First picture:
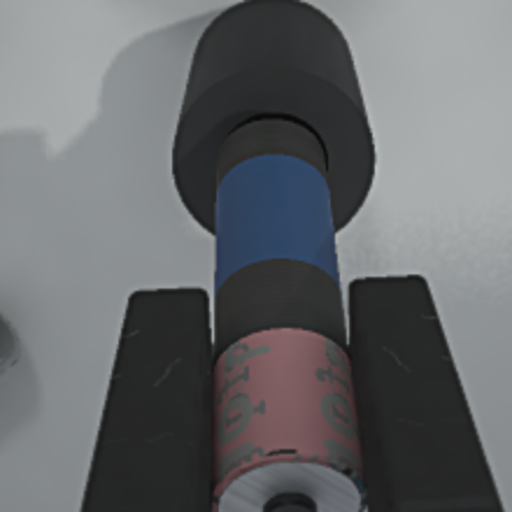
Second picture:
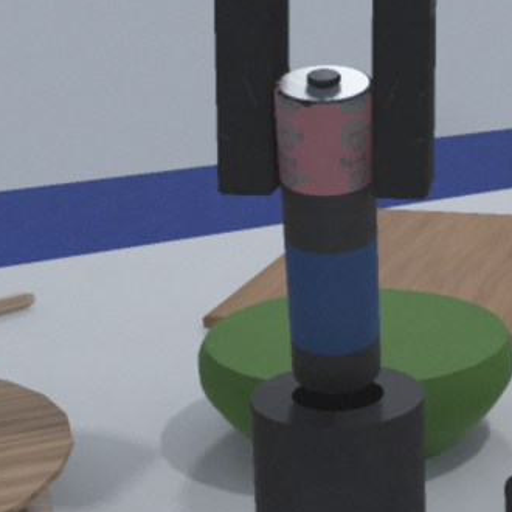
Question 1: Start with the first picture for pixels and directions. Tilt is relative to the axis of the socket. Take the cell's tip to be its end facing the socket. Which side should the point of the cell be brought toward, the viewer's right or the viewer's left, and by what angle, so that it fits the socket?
The viewer's right, 1.7°
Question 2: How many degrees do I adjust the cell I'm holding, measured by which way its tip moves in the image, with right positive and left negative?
1.7°
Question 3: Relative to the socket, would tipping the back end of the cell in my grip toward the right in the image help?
No
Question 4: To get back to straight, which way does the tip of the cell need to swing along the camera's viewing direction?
Away from the camera
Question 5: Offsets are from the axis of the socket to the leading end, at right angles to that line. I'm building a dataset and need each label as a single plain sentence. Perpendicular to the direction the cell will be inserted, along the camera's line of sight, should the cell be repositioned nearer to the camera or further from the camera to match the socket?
It should be repositioned further from the camera.
